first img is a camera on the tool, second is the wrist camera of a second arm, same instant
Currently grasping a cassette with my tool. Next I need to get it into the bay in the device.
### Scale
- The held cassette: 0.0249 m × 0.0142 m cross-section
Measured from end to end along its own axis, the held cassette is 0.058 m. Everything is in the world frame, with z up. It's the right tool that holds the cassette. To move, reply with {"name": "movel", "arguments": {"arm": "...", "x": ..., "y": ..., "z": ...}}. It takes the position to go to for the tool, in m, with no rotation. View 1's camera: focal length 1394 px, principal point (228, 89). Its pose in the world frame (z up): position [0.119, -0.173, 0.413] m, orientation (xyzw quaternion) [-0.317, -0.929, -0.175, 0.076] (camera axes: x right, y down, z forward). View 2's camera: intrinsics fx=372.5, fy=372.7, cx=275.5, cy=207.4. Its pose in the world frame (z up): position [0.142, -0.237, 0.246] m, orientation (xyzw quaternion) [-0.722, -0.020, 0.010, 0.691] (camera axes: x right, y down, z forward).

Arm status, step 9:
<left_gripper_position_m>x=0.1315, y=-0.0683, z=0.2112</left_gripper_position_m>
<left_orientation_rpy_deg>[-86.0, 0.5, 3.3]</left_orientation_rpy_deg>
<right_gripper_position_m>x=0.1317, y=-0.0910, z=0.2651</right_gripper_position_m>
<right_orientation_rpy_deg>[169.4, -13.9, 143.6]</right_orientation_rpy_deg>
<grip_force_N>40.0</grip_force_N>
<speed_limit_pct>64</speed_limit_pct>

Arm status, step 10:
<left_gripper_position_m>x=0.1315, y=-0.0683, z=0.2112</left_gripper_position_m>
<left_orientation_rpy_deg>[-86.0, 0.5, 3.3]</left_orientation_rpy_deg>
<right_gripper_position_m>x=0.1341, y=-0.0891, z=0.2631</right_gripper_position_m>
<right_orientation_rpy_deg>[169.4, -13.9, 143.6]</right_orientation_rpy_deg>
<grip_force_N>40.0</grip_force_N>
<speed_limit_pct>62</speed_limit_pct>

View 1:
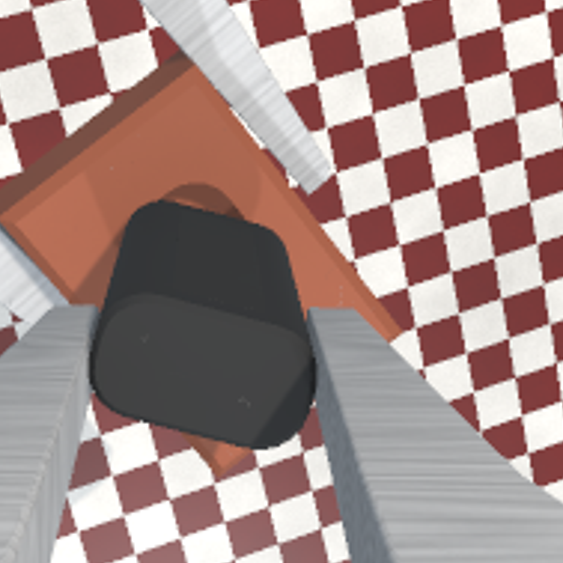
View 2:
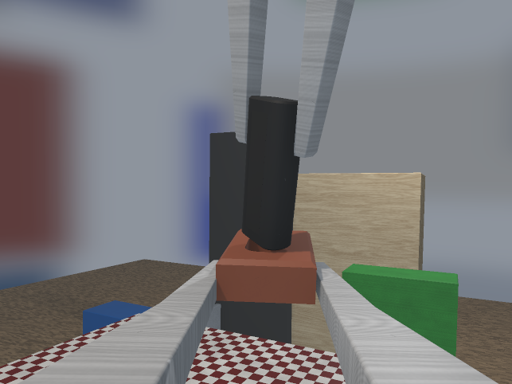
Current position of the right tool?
x=0.1341, y=-0.0891, z=0.2631
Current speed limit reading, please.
62%
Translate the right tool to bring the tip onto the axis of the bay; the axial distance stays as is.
{"name": "movel", "arguments": {"arm": "right", "x": 0.1339, "y": -0.0862, "z": 0.2634}}
